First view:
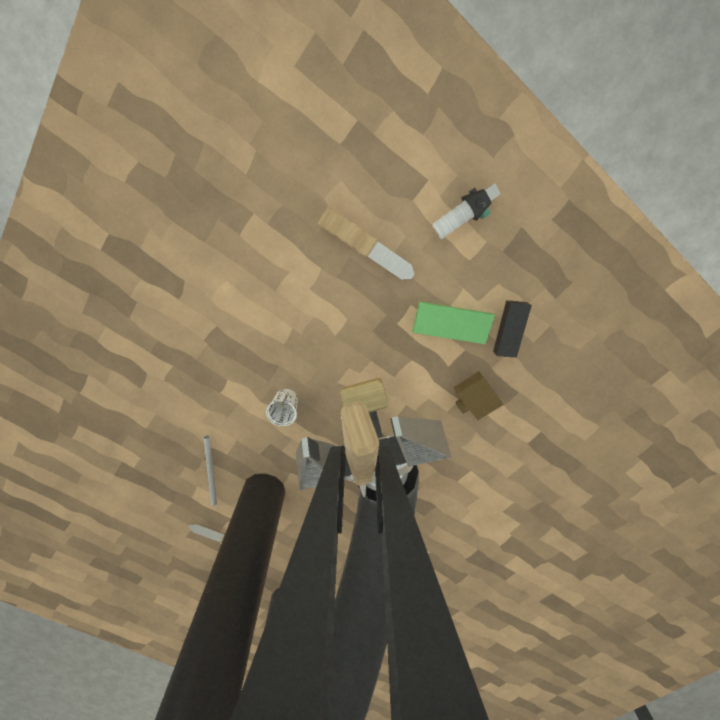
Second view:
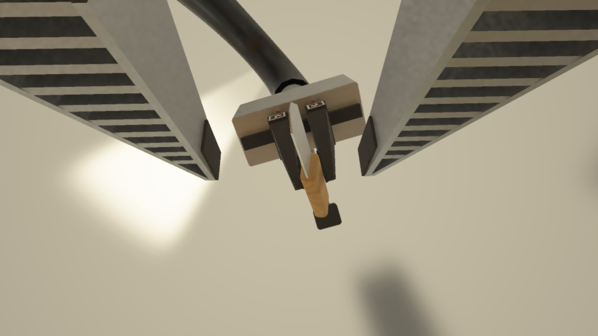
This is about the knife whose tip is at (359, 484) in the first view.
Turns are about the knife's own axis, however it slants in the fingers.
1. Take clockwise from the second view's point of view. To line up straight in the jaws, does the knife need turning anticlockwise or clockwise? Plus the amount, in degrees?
18° anticlockwise
